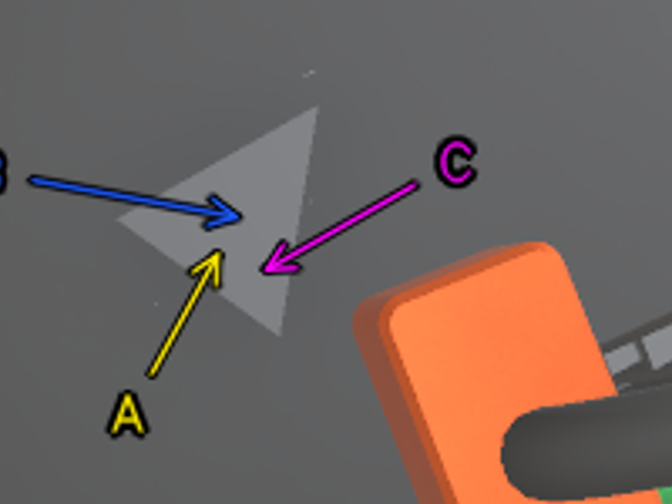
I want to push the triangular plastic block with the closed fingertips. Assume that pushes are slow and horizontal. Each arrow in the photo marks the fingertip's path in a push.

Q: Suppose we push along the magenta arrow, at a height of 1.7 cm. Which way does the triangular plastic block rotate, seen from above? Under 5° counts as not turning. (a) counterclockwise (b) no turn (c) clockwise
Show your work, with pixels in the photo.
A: The push goes from (414, 185) to (266, 269).
In the photo, it goes mostly left.
The center of mass is at (237, 218).
The push's line passes below the center of mass.
Pushing left, below the center of mass, turns it clockwise.
Answer: c
